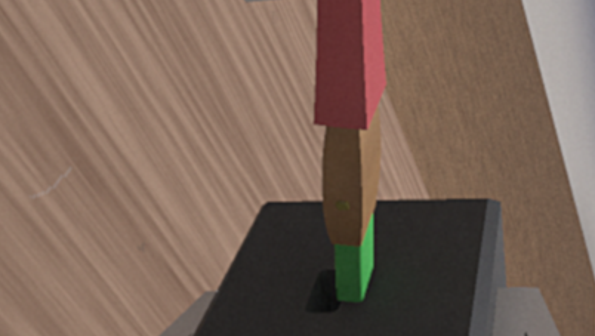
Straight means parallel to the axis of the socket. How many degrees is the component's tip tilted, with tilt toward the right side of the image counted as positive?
-7°

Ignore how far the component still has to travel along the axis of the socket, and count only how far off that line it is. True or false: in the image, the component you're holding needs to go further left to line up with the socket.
True

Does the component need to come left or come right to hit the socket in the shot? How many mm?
Left, 2.4 mm

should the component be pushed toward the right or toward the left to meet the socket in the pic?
toward the left

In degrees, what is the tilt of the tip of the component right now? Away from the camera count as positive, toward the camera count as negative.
+3°
